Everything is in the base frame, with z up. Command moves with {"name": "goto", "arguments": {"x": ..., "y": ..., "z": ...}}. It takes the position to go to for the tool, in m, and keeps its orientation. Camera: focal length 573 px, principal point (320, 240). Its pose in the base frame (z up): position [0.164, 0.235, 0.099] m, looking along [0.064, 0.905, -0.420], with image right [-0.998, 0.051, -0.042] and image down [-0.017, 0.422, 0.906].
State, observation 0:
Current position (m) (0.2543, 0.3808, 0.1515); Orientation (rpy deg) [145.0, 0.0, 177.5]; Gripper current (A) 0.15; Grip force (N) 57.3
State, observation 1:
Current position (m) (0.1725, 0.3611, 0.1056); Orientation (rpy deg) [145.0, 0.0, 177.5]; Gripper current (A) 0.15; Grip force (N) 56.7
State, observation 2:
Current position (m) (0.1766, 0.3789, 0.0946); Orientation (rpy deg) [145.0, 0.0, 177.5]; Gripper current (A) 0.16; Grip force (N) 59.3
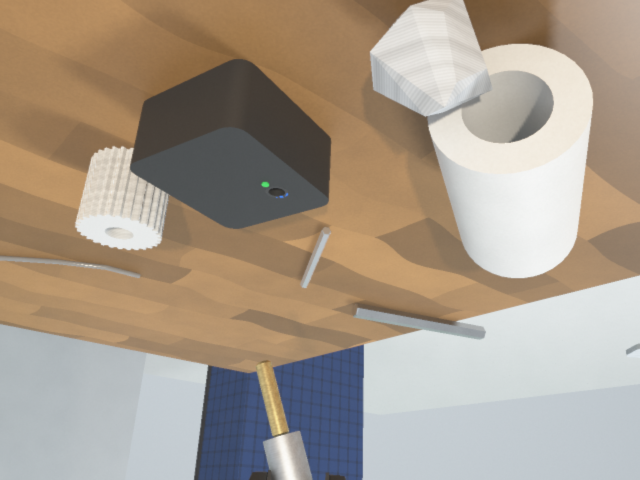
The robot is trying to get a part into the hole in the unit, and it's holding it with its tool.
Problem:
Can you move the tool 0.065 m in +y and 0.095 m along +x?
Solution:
{"name": "goto", "arguments": {"x": 0.2716, "y": 0.4439, "z": 0.0946}}

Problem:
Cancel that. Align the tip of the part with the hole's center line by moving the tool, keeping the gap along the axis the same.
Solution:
{"name": "goto", "arguments": {"x": 0.1765, "y": 0.3778, "z": 0.0946}}
